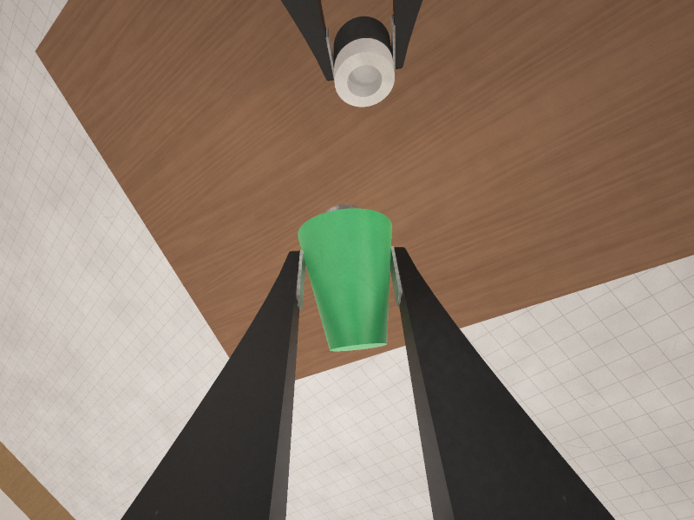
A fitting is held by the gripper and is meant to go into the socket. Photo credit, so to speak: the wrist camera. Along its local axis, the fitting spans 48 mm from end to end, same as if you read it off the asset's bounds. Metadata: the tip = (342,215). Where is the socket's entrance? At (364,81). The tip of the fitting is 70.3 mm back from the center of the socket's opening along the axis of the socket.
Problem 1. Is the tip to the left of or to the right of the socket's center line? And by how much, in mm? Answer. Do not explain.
left, 12.1 mm

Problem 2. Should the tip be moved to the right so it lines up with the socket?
yes

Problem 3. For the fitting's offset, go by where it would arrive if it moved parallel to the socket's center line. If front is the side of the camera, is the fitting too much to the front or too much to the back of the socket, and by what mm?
Too much to the front, 2.9 mm.

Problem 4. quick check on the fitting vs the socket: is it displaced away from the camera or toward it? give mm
toward the camera, 2.9 mm

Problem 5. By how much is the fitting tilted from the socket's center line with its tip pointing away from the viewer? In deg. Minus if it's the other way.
0

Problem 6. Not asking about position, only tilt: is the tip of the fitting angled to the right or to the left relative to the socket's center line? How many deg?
left, 4°

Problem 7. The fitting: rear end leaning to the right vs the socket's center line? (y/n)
yes

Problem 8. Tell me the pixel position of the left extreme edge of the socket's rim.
(347,83)

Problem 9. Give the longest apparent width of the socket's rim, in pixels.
35 px

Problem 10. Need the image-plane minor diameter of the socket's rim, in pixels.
31 px

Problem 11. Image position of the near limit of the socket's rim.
(364,65)

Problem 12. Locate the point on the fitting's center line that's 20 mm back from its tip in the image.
(348,265)

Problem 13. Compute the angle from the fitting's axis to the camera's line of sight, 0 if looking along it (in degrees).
60°

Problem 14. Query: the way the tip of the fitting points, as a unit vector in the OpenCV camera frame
[-0.10, -0.93, 0.35]

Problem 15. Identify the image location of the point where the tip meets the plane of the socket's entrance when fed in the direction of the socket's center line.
(337,78)

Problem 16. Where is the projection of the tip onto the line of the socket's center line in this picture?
(375,216)
